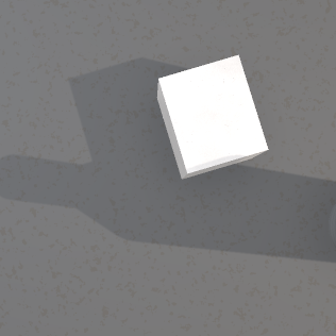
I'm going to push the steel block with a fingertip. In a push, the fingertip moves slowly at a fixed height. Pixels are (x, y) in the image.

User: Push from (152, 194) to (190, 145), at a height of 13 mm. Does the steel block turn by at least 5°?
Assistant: Yes.
